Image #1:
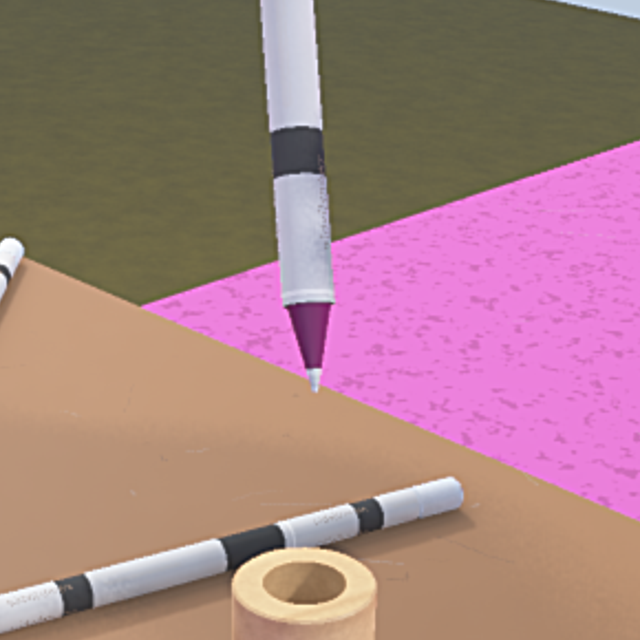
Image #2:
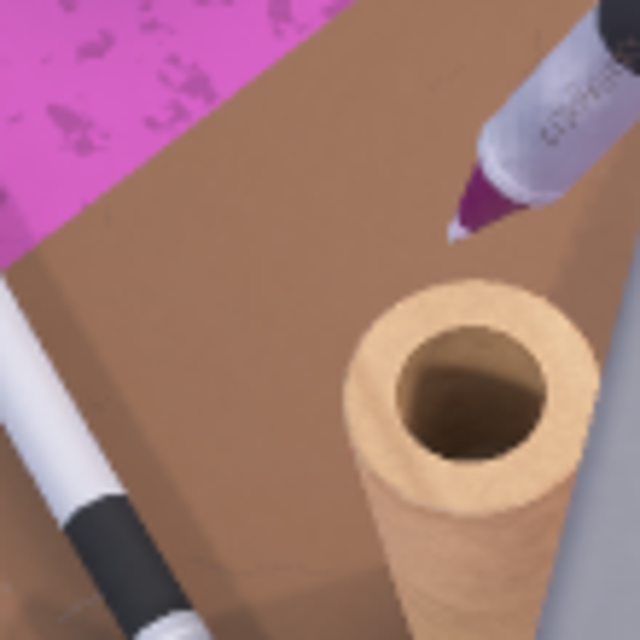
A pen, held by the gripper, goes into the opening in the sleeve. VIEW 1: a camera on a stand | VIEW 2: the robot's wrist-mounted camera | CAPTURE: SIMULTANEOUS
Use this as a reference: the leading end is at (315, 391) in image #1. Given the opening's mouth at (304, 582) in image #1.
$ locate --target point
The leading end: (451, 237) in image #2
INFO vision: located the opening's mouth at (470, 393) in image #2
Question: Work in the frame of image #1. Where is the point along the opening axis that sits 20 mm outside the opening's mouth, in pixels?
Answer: (308, 458)
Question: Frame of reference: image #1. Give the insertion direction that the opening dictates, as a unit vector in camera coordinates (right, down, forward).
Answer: [-0.06, 0.90, 0.44]
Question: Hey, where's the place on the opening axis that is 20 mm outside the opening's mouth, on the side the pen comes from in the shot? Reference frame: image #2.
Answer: (448, 285)
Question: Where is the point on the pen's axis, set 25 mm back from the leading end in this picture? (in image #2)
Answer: (614, 64)
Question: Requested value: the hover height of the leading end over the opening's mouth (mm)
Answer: 29.6 mm
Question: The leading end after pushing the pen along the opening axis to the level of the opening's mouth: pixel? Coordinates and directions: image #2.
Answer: (484, 402)
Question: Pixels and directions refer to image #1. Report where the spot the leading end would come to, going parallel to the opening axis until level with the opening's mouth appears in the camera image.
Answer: (309, 578)
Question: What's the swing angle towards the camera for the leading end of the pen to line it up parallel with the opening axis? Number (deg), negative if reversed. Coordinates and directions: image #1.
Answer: -30.0
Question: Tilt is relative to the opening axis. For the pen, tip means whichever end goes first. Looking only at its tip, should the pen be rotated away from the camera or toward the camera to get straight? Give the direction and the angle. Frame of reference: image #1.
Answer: Away from the camera, 30.0°
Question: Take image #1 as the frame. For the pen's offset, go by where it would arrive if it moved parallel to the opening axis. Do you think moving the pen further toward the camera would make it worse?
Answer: No
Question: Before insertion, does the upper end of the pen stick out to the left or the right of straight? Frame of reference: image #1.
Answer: left
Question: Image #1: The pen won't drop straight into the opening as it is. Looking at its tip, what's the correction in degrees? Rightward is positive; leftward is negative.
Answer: -5.7°
